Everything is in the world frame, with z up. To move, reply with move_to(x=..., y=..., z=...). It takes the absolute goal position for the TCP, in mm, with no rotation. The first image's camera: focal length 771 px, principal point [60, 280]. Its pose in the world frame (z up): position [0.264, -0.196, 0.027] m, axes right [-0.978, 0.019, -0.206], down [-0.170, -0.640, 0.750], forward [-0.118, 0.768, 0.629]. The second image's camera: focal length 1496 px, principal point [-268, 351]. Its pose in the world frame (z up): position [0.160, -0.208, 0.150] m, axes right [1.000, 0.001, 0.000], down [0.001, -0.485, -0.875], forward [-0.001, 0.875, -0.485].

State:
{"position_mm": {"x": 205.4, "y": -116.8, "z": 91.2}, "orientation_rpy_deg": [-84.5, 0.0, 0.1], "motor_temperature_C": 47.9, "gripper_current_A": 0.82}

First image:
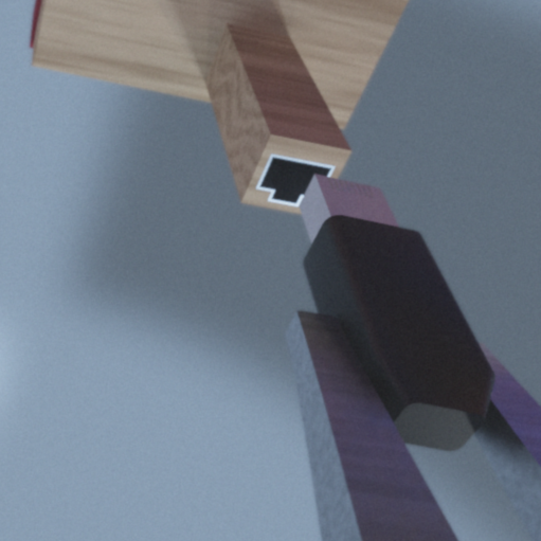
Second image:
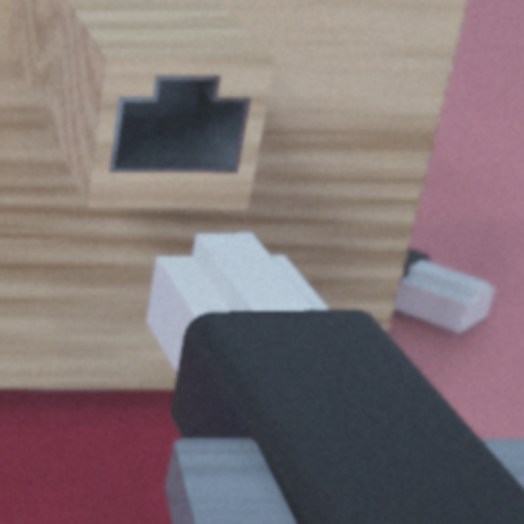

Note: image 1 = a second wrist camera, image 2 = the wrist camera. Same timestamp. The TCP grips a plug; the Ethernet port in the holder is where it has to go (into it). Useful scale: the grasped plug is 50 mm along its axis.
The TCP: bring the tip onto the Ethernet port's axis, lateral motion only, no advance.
move_to(x=205.7, y=-116.8, z=99.1)
